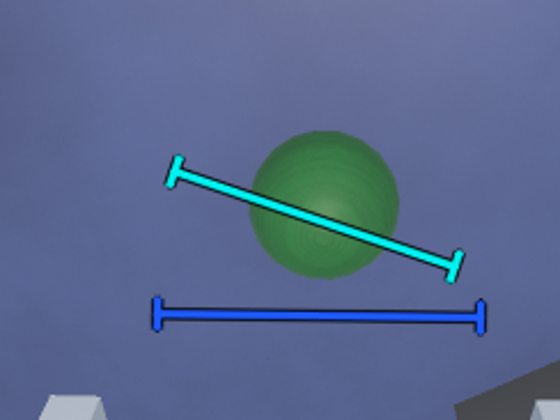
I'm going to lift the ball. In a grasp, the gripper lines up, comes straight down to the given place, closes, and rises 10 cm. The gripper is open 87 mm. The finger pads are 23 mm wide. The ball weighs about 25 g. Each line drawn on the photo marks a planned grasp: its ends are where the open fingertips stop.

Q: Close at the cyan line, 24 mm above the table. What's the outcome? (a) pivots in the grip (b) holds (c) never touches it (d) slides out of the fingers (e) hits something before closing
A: b
